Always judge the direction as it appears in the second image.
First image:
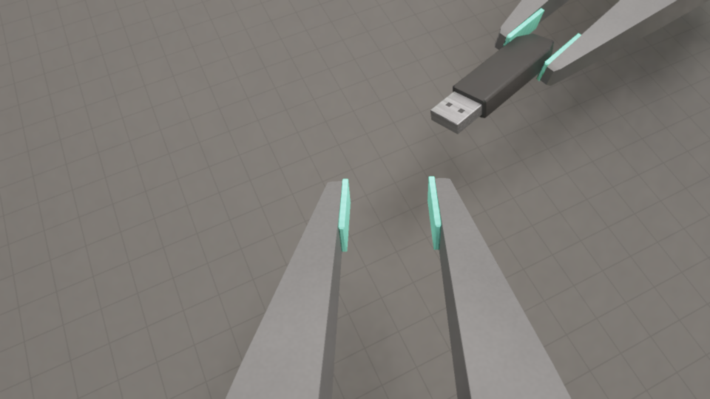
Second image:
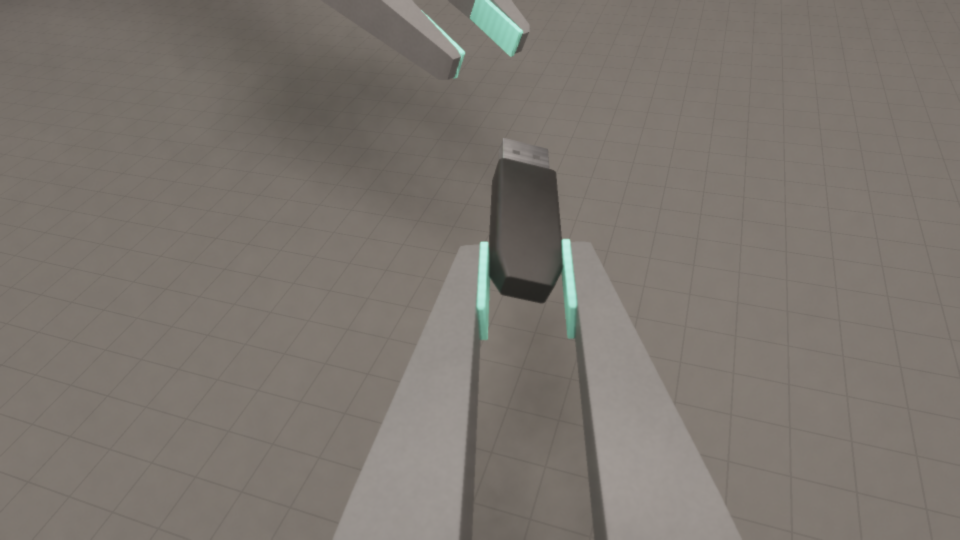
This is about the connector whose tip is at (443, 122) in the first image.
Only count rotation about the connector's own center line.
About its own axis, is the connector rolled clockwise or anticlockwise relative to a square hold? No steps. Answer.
clockwise

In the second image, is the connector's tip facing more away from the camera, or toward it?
away

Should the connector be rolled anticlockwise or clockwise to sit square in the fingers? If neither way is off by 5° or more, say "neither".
anticlockwise

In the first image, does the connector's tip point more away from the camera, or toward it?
toward
